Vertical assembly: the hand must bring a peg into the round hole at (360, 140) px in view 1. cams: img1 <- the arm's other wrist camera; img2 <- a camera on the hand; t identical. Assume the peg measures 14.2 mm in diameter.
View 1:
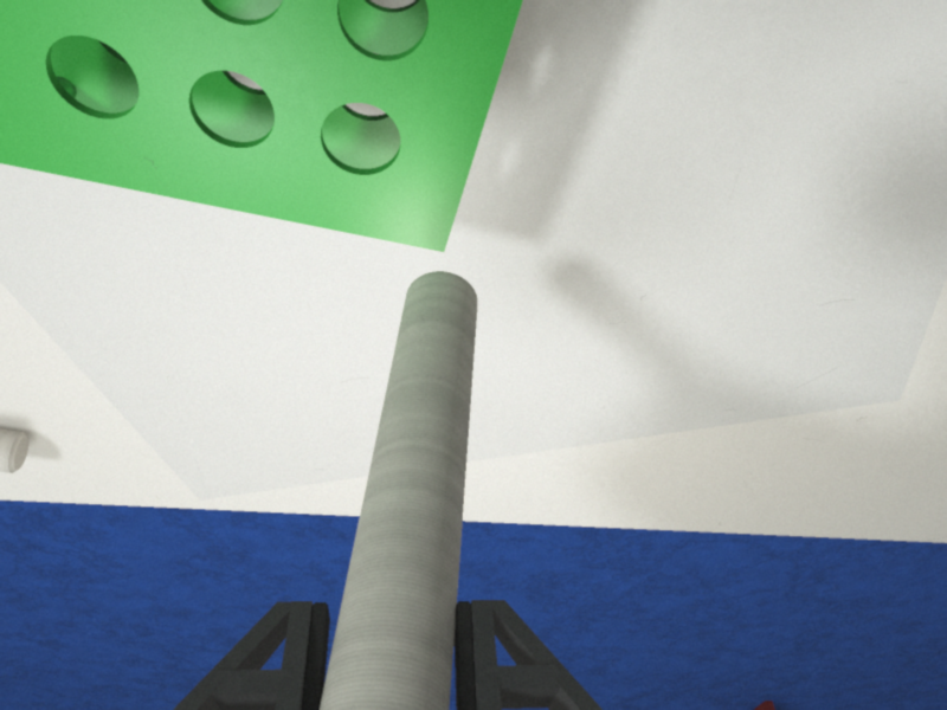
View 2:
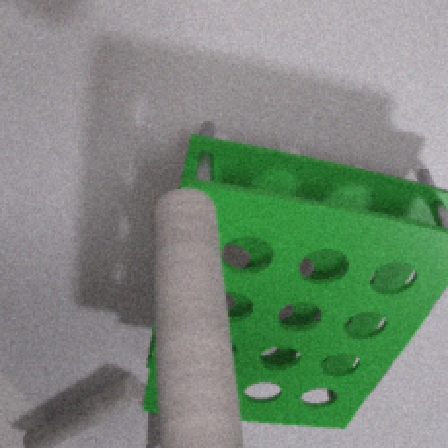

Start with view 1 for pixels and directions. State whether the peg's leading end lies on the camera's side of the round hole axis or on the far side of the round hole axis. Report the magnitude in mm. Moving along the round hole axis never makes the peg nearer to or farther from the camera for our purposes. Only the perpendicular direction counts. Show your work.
View 1: leading end at (442, 297), round hole at (360, 140)
View 2: leading end at (184, 207), round hole at (247, 255)
Let g be the gap along the axis, d the offset away from view 1's camera, and s the offset to the right in view 1
s ≈ 17.2 mm
In view 1 it looks 26.3 mm out along the axis: 0.5 g + 0.86 d - 0.11 s = 26.3
In view 2 it looks -11.7 mm out along the axis: 0.69 g - 0.72 d - 0.09 s = -11.7
Solving: g = 12.1 mm, d = 25.7 mm
Final answer: Far side, 25.7 mm
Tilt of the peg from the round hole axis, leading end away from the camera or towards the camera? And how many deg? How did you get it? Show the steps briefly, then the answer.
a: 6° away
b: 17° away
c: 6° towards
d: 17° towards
If it were straight, the peg would be seen about 42° from end-on
It's seen about 36° from end-on
Its tail end leans 42 - 36 = 6° towards the camera, so its leading end points away from the camera
Final answer: a
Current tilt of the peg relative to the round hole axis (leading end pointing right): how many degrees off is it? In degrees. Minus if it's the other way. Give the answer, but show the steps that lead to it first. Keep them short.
Leading end at (442, 297)
50 mm back along its center line: (414, 500)
If it were straight, that would be at (442, 522)
The difference has a component of 30.9 px left
At about 6.85 px/mm, that's 30.9 / 6.85 = 4.5 mm
Its tail end leans asin(4.5 / 50) = 5° that way, so its leading end points right
Final answer: +5
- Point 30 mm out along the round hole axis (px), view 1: (344, 242)
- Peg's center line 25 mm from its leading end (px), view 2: (189, 295)
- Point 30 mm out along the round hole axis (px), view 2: (251, 341)
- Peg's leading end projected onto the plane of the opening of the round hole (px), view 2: (187, 176)
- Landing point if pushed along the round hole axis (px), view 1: (442, 259)
